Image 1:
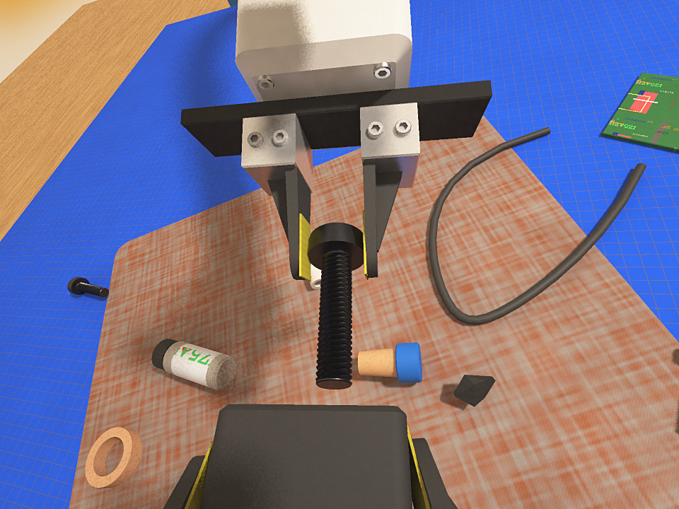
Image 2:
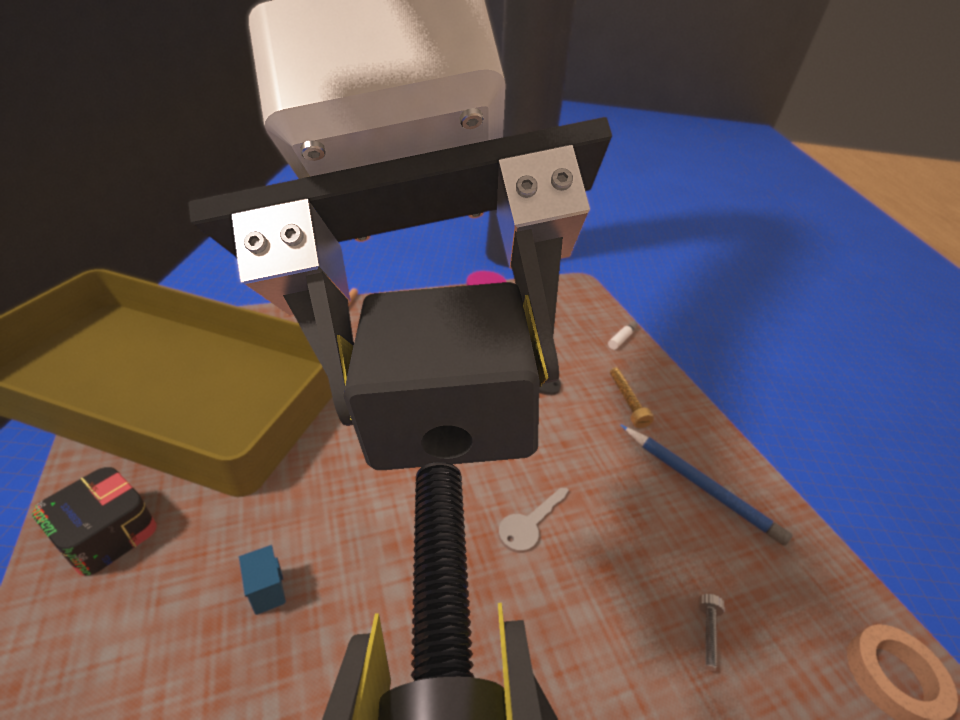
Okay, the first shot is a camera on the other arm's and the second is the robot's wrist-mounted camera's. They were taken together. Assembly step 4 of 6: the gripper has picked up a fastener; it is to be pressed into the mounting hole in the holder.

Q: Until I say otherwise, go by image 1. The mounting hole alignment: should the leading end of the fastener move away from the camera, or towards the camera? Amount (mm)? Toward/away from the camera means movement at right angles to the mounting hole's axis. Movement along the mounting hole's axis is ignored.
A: Towards, 0.2 mm
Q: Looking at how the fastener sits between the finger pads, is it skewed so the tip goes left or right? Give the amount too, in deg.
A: Right, 1°
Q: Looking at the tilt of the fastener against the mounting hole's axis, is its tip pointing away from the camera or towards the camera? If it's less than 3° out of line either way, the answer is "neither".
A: neither
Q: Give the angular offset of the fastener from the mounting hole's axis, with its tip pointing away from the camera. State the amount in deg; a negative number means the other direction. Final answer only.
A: -1
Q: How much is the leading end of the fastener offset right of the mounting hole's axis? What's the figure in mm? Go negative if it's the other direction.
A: 2.0
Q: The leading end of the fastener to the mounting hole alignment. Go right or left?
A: Left
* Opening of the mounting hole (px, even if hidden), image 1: (324, 418)
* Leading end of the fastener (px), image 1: (333, 385)
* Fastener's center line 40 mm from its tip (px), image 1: (336, 259)
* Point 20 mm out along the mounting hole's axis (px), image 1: (328, 341)
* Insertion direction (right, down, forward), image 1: [-0.03, 0.84, -0.55]
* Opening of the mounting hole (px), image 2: (447, 442)
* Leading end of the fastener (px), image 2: (438, 474)
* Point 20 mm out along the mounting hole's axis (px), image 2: (448, 523)
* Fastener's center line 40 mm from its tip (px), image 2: (442, 694)
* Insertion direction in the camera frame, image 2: [-0.06, -0.65, 0.76]
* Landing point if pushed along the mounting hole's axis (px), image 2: (438, 445)
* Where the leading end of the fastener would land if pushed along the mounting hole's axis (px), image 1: (332, 418)
